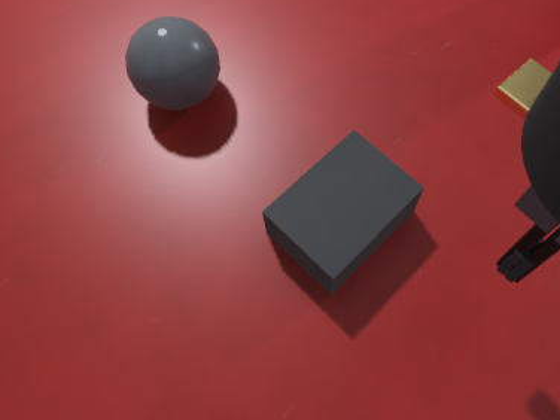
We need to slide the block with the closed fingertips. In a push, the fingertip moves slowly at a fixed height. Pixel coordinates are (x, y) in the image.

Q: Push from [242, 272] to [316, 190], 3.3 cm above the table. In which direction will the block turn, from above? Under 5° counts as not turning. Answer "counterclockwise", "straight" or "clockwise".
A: clockwise
